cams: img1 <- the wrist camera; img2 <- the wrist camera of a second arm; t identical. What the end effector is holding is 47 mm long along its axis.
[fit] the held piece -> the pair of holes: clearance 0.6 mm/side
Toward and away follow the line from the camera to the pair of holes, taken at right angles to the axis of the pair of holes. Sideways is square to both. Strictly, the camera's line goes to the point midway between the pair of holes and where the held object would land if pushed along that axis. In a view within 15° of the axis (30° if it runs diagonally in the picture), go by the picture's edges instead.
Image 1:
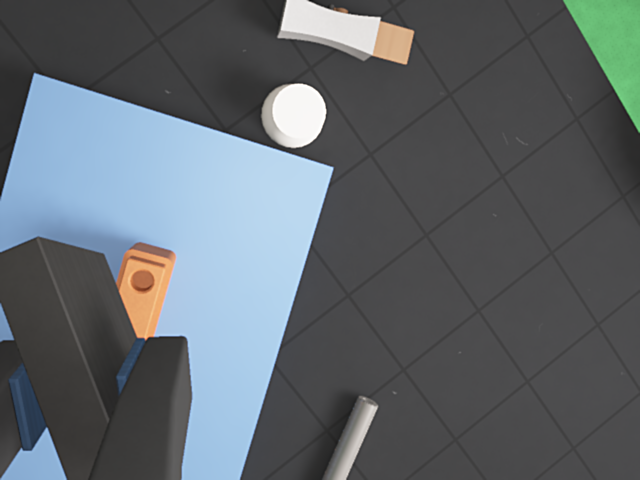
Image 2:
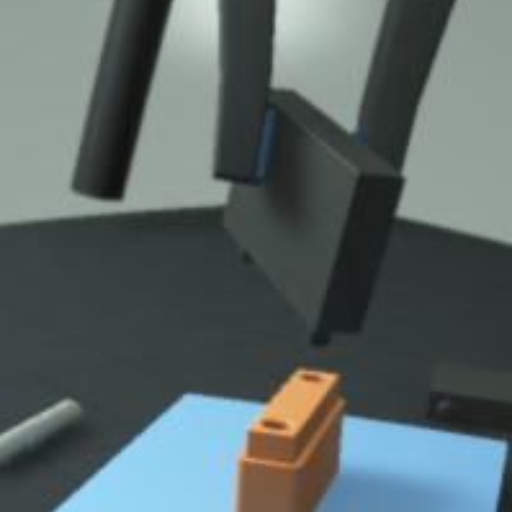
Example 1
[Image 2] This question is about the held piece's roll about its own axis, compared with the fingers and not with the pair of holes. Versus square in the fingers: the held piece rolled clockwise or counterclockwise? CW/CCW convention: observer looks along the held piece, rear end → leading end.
Counterclockwise

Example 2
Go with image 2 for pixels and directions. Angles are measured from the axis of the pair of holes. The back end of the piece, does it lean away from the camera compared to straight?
No

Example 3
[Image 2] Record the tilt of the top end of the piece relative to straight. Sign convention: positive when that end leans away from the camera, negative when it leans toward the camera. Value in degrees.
-13°

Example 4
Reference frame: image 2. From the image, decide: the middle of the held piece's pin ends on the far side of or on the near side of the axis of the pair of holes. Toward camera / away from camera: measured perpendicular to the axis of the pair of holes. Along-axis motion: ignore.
Near side

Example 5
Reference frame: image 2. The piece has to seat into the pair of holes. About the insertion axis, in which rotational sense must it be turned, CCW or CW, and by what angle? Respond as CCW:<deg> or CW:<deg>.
CW:39
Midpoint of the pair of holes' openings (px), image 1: [123, 344]
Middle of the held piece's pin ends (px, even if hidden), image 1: [130, 359]
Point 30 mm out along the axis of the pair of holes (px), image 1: [107, 375]
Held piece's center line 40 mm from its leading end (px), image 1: [74, 374]
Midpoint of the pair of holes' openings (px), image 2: [297, 399]
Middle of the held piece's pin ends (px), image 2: [280, 298]
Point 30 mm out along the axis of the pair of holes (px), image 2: [304, 289]
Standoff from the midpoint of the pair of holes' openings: 28.2 mm
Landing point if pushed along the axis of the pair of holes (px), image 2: [274, 402]
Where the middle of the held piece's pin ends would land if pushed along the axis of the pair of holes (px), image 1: [142, 332]
